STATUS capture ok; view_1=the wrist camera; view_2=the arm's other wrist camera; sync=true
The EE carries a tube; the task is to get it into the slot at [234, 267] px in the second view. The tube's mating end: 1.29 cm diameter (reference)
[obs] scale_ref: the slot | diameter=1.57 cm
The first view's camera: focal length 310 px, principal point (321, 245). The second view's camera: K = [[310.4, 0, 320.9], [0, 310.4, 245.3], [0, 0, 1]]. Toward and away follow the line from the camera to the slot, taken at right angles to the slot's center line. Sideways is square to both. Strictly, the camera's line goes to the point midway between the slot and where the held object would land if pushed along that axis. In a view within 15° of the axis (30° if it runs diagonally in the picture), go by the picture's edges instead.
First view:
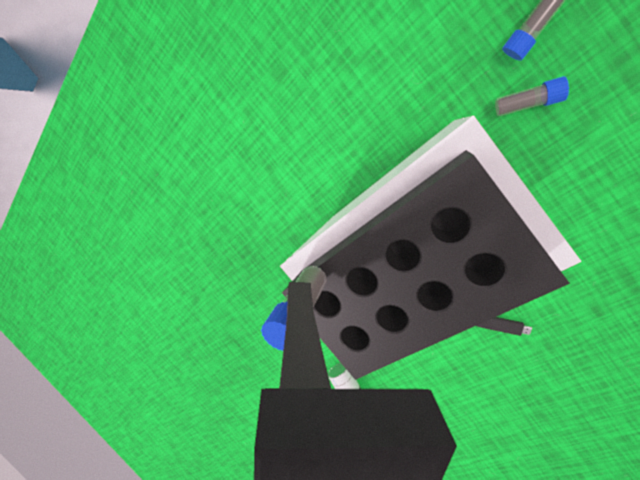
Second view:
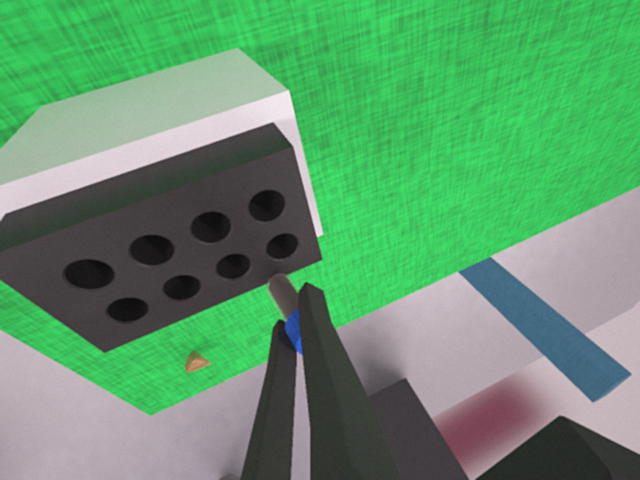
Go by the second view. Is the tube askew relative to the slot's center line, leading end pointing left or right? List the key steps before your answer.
Leading end at (277, 283)
20 mm back along its center line: (293, 307)
If it were straight, that would be at (289, 313)
The difference has a component of 5.1 px right
At about 2.22 px/mm, that's 5.1 / 2.22 = 2.3 mm
Its back end leans asin(2.3 / 20) = 7° that way, so its leading end points left
Final answer: Left
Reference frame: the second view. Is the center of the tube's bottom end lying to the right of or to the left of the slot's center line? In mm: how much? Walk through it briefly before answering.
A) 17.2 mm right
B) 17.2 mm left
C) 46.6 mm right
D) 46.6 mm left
Leading end at (277, 283), slot at (234, 267)
Gap along the axis ≈ 4.6 mm
Pushed straight in, it lands at (275, 277)
Its miss has a component of 36.0 px right
Scale that way ≈ 2.09 px/mm
Offset = 36.0 / 2.09 = 17.2 mm
Final answer: A
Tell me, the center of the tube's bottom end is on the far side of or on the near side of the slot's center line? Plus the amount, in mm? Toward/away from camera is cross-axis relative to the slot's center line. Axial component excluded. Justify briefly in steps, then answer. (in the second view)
The second view: leading end at (277, 283), slot at (234, 267)
The first view: leading end at (314, 275), slot at (361, 282)
Let g be the gap along the axis, d the offset away from the second view's camera, and s the offset to the right in the second view
s ≈ 17.3 mm
In the second view it looks 13.2 mm out along the axis: 0.67 g + 0.74 d - 0.06 s = 13.2
In the first view it looks 6.6 mm out along the axis: 0.49 g - 0.52 d + 0.71 s = 6.6
Solving: g = 4.5 mm, d = 15.2 mm
Final answer: 15.2 mm to the far side
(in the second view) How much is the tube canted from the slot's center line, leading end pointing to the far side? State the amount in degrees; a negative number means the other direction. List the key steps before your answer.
Leading end at (277, 283)
20 mm back along its center line: (293, 307)
If it were straight, that would be at (289, 313)
The difference has a component of 3.7 px to the near side
At about 1.35 px/mm, that's 3.7 / 1.35 = 2.7 mm
Its back end leans asin(2.7 / 20) = 8° that way, so its leading end points to the far side
Final answer: 8
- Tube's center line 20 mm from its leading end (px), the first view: (300, 301)
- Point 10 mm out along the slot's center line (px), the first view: (357, 291)
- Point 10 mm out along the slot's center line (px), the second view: (237, 282)
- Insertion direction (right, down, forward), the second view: [-0.37, -0.60, 0.71]
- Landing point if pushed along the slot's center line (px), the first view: (317, 271)
